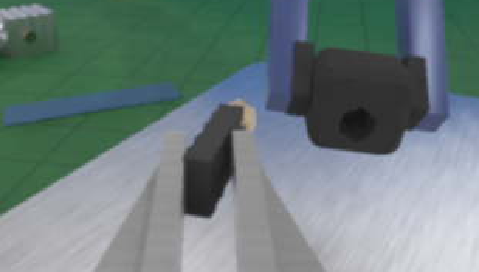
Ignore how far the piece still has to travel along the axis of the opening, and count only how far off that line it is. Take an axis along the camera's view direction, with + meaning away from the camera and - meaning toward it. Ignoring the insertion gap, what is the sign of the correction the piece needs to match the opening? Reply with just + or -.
+
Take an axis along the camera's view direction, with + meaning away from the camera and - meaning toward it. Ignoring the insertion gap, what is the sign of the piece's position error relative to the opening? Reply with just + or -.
-
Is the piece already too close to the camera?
Yes
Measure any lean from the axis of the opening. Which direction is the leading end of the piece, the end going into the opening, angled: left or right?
right
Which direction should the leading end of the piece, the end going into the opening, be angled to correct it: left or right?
left
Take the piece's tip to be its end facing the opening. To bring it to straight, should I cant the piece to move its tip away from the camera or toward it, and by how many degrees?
Tip toward the camera, 8.1°
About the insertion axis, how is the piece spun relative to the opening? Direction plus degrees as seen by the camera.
CCW 6.3°
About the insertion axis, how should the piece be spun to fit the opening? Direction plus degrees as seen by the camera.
CW 6.3°
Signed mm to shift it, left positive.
-31 mm
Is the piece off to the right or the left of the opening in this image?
The left
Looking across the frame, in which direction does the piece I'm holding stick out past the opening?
To the left.
